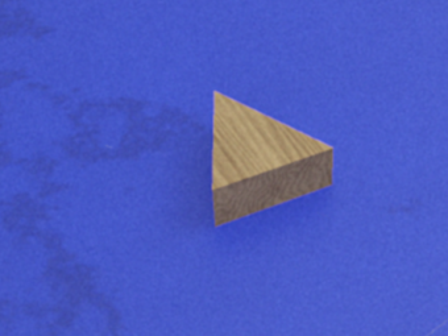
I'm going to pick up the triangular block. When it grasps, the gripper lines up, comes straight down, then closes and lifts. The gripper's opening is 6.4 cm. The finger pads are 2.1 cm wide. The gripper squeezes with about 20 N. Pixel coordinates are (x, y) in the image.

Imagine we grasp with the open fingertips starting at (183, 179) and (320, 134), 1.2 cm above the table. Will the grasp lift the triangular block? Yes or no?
Yes
